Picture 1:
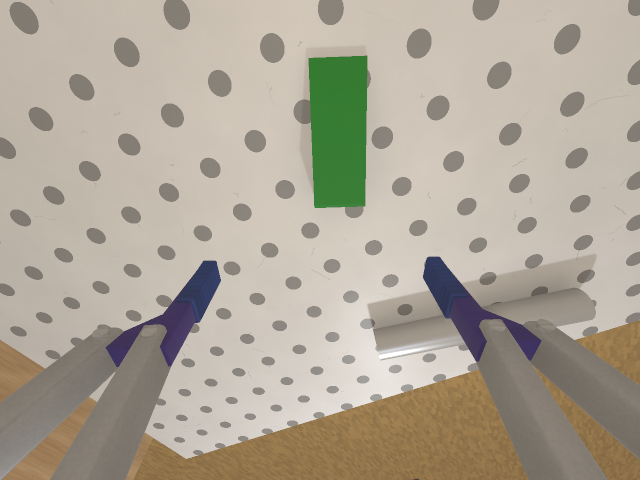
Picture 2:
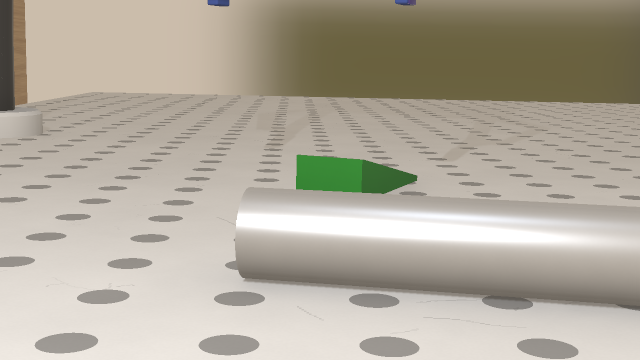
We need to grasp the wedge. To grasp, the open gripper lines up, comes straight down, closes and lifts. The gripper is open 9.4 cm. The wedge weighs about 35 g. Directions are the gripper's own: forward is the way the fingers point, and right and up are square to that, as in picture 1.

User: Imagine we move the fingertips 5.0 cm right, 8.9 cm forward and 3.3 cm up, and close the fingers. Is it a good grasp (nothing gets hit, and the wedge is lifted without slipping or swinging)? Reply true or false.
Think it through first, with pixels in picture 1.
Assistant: Open fingertips: (323, 154) and (460, 152)
Their height above the table: 0.5 cm
Way in: a finger hits the wedge at (322, 166).
Answer: false

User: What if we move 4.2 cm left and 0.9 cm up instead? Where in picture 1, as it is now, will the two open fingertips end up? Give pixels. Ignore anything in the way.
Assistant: (121, 256) and (333, 252)

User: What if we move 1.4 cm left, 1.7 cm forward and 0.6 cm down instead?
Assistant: (205, 262) and (384, 259)

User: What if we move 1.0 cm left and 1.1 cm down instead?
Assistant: (204, 290) and (400, 287)

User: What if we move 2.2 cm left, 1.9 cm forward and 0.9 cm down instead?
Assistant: (192, 264) and (368, 261)

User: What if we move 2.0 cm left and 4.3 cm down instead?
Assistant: (196, 337) and (372, 334)

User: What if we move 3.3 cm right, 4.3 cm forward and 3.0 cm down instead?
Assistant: (300, 269) and (444, 266)

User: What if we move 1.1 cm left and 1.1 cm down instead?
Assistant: (201, 290) and (397, 287)
